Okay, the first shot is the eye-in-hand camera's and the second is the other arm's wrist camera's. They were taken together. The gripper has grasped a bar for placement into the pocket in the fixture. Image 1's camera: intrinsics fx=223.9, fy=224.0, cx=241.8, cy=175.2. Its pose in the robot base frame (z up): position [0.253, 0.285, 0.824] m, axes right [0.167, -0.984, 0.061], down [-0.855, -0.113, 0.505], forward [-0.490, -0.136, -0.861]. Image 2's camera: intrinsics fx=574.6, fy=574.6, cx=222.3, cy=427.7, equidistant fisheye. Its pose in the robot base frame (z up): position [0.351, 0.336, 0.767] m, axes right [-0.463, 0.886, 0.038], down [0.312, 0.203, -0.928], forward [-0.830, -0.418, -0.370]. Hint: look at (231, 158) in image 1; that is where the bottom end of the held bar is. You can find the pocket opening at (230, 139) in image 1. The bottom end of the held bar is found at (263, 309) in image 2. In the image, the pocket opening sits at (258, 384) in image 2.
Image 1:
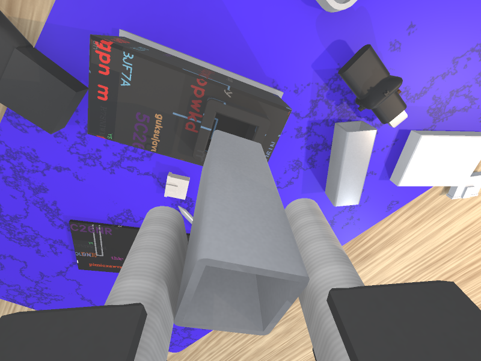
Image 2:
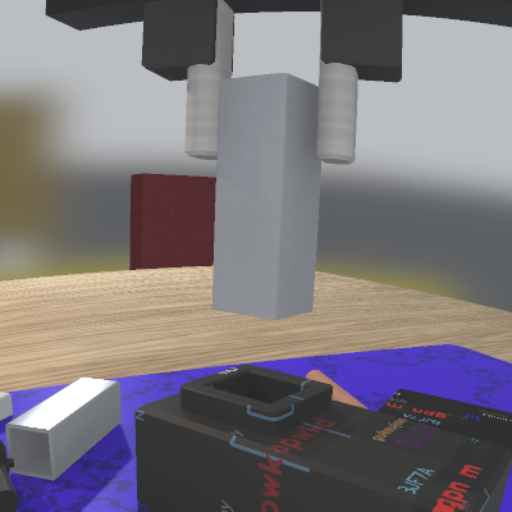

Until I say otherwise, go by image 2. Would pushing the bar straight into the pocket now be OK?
Yes. It's lined up and straight, so guide it straight in.
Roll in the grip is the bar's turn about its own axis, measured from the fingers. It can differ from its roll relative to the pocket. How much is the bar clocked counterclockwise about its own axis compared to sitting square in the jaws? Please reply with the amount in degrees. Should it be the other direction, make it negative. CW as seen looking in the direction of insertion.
-21
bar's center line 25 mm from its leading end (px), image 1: (233, 193)
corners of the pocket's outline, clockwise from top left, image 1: (216, 113), (257, 127), (242, 163), (204, 152)
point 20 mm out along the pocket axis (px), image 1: (231, 157)
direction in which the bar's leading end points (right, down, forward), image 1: [-0.07, -0.50, 0.86]
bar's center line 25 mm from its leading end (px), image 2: (267, 215)
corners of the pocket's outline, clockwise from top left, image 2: (205, 384), (249, 370), (309, 385), (269, 402)
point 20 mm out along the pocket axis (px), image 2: (262, 313)
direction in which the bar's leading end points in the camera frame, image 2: [-0.03, 0.93, 0.37]
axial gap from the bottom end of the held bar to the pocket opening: 0.0208 m
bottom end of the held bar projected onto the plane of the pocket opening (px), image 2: (258, 384)
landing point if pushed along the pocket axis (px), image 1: (230, 139)
